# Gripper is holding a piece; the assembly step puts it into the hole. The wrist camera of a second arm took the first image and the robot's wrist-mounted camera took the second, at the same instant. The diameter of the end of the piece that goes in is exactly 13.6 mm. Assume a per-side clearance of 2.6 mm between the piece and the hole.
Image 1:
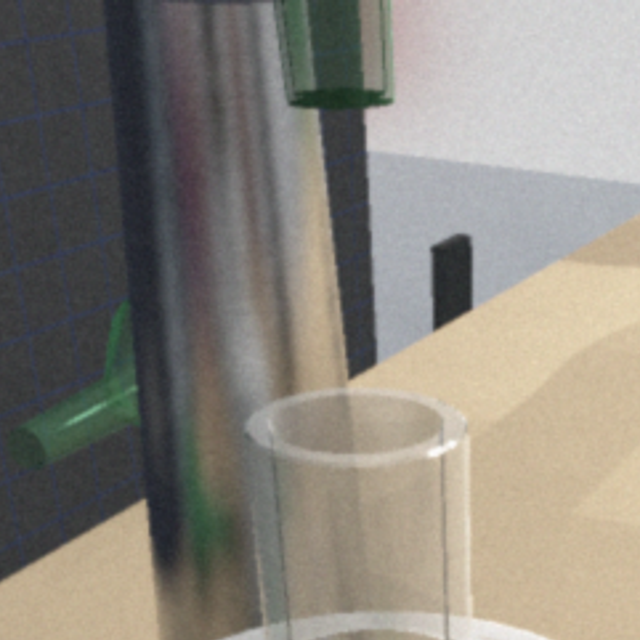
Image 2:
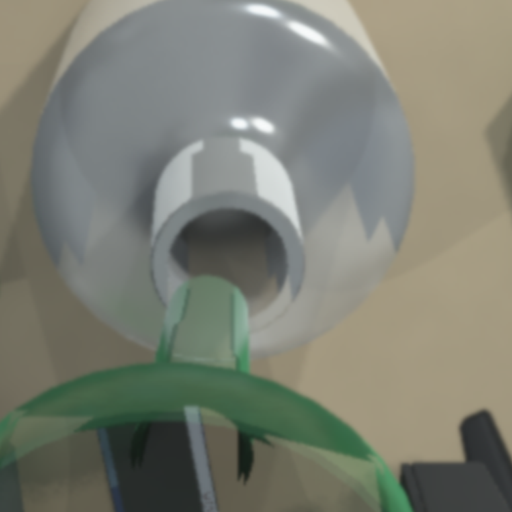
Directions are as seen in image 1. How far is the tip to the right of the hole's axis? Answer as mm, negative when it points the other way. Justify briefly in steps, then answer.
Tip at x=341, y=102, hole at x=356, y=422
Gap along the axis ≈ 31.6 mm
Pushed straight in, it lands at x=358, y=404
Its miss has a component of 2.9 px to the right
Scale that way ≈ 9.13 px/mm
Offset = 2.9 / 9.13 = 0.3 mm
=> 0.3
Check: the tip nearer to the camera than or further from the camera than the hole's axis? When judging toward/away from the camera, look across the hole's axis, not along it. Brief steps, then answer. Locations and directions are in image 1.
Image 1: tip at x=341, y=102, hole at x=356, y=422
Image 2: tip at x=207, y=313, hole at x=227, y=265
Let g be the gap along the axis, d the offset away from image 1's camera, and s the offset to the right in image 1
s ≈ 0.3 mm
In image 1 it looks 31.7 mm out along the axis: 0.94 g + 0.34 d = 31.7
In image 2 it looks 6.2 mm out along the axis: 0.34 g - 0.77 d - 0.54 s = 6.2
Solving: g = 31.7 mm, d = 5.7 mm
=> Further
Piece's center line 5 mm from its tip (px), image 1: x=336, y=47
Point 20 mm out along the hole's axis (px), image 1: x=345, y=234
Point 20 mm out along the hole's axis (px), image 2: x=230, y=313
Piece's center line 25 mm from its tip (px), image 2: x=199, y=389
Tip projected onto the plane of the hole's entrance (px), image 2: x=206, y=237
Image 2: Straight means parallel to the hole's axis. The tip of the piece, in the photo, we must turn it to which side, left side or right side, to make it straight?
left
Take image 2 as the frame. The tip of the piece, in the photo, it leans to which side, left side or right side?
right
